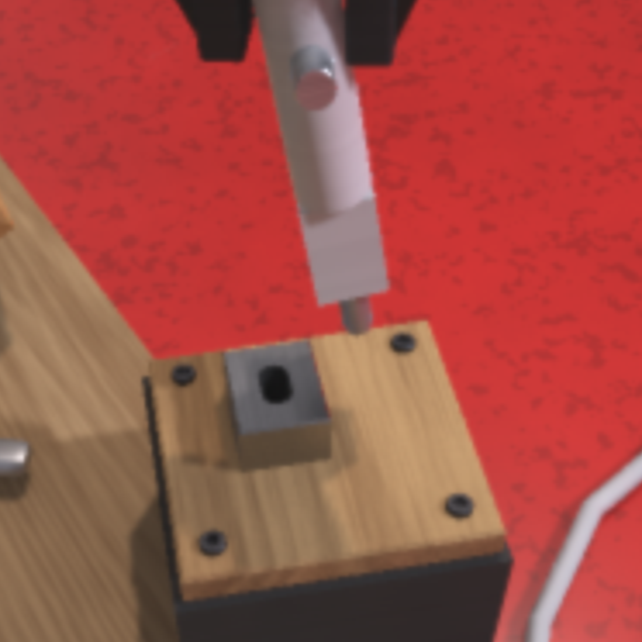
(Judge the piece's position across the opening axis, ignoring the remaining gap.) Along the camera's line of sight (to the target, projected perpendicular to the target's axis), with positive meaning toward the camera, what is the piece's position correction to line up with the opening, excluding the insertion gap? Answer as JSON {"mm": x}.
{"mm": 6}

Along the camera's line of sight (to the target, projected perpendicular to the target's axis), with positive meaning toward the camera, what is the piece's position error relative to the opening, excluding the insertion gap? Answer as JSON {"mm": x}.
{"mm": -6}

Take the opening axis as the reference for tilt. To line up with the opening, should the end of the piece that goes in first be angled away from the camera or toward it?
away

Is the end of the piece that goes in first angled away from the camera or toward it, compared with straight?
toward

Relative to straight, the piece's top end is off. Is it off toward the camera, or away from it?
away

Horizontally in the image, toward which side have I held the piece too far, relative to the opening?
The right.

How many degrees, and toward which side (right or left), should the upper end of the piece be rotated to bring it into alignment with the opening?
10° to the right

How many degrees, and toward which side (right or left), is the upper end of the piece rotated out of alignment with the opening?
10° to the left
